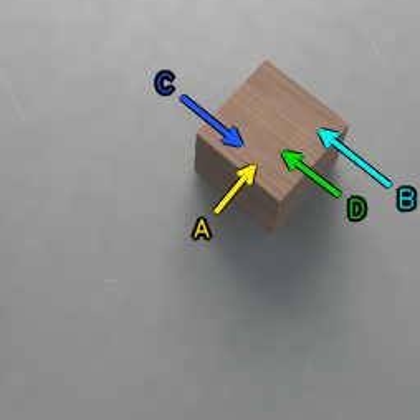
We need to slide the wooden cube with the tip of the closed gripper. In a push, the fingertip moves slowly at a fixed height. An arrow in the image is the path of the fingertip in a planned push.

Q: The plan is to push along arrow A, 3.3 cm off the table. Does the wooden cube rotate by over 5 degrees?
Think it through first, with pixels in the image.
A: The push goes from (216, 211) to (252, 167).
In the image, it goes mostly up.
The center of mass is at (268, 148).
The push's line passes through the center of mass.
Pushing up, through the center of mass, slides it with almost no turn.
Answer: No.
